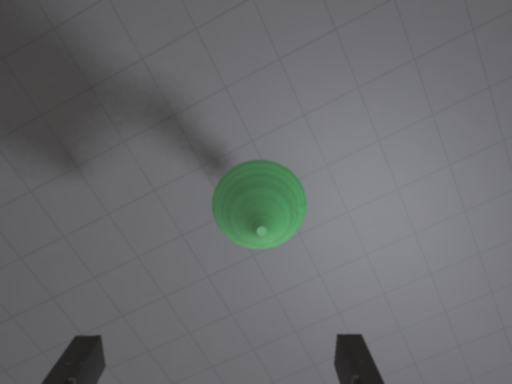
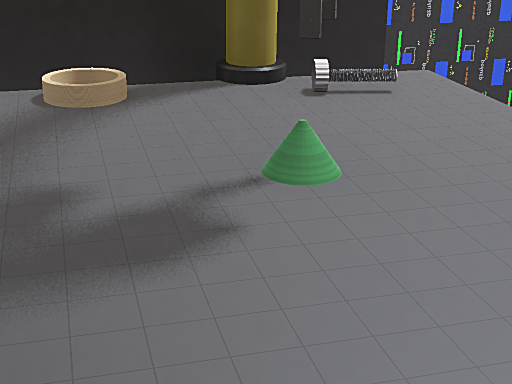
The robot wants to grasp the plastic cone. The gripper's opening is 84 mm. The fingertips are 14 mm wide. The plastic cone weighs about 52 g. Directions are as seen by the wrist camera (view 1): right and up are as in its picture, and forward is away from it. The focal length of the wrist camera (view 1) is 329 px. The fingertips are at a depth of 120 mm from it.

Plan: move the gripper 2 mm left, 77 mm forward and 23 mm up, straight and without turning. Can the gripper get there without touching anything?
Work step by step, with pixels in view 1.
Path of the gripper's tip: [220, 349] to [231, 249]
Height above the table: 122 mm to 42 mm
Nothing is in the way.
Answer: Yes
